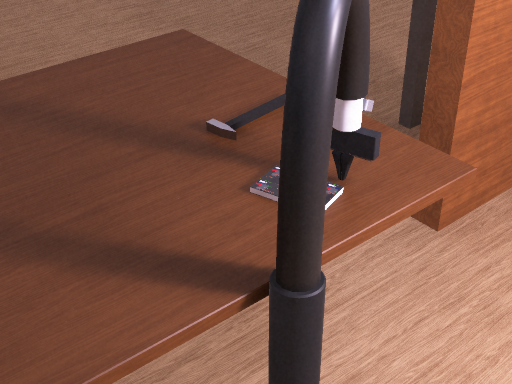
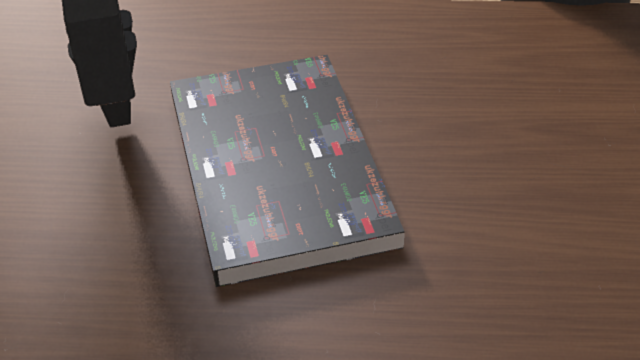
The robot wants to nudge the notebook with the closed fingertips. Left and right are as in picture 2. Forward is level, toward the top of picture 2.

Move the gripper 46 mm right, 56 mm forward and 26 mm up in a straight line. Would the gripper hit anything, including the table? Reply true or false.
false
